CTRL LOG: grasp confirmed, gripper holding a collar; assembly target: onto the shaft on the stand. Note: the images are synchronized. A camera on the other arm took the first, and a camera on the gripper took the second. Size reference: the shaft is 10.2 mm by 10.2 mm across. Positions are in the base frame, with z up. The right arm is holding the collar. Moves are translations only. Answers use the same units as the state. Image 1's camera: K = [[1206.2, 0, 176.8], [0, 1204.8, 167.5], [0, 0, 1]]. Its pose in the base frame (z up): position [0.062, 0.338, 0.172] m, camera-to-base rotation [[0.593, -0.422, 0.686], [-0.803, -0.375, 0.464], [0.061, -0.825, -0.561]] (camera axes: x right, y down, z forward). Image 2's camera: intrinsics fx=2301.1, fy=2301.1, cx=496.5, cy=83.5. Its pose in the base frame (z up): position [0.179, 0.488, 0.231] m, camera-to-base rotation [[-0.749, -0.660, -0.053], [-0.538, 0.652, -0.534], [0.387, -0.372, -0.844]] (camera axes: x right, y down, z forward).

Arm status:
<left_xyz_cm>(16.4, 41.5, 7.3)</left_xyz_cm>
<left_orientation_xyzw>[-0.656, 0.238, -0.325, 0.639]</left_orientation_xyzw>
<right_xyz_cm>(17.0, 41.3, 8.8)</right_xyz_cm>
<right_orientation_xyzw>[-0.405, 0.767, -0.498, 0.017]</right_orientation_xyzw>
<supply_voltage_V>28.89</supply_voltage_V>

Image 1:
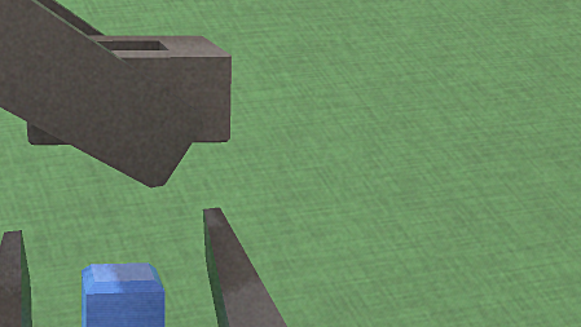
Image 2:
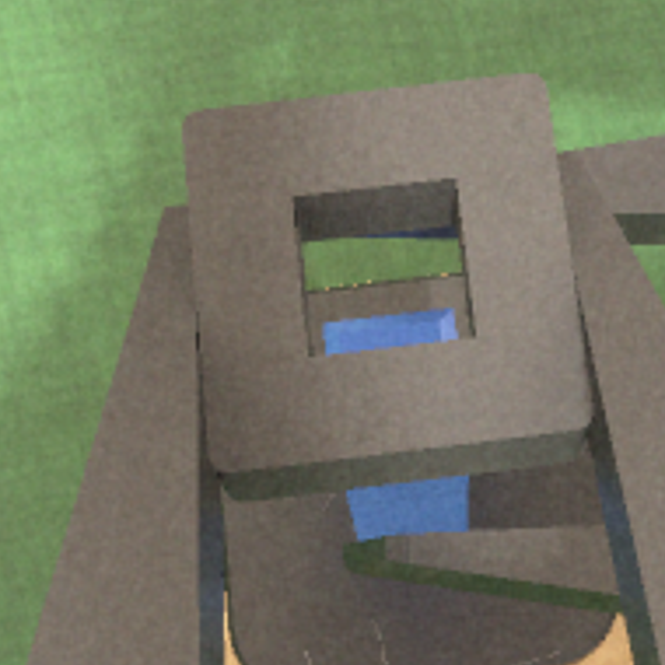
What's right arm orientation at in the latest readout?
[-0.405, 0.767, -0.498, 0.017]
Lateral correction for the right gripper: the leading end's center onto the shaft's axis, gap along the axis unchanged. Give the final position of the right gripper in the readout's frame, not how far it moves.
(17.0, 41.3, 8.8)
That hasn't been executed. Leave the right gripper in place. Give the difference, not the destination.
(0.0, 0.0, 0.0)
